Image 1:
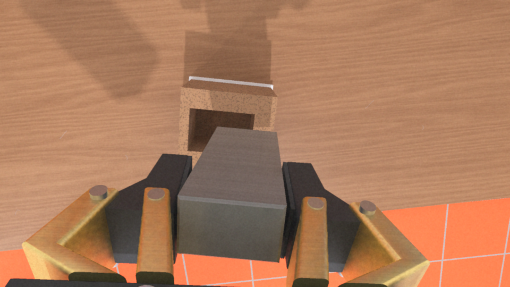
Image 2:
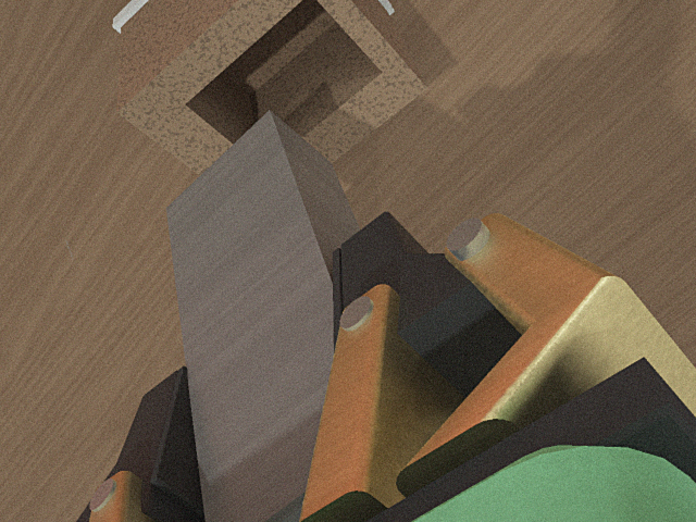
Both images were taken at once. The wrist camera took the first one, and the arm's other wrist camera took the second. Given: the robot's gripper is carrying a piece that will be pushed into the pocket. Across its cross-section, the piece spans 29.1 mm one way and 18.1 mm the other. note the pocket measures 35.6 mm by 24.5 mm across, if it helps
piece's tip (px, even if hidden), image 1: (245, 146)
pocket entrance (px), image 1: (220, 132)
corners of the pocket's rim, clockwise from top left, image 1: (189, 107), (254, 114), (250, 156), (187, 150)
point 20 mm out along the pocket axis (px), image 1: (218, 143)
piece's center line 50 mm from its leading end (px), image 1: (237, 188)
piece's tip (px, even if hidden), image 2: (248, 182)
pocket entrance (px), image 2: (284, 88)
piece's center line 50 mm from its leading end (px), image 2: (298, 362)
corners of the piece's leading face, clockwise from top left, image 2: (171, 205), (268, 113), (324, 161), (231, 245)
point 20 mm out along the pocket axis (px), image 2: (298, 140)
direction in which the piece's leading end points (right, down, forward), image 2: [-0.25, -0.63, 0.74]
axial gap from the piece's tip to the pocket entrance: 20.8 mm
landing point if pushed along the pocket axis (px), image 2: (239, 126)
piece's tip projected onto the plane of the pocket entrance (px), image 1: (244, 135)

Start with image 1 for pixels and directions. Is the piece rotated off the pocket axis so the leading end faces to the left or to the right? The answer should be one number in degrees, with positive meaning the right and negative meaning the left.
4

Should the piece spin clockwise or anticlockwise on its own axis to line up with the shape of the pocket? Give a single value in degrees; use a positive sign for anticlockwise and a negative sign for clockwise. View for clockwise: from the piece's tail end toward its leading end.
-1

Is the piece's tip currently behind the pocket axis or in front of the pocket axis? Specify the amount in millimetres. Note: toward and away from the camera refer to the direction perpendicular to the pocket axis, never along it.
behind, 0.5 mm
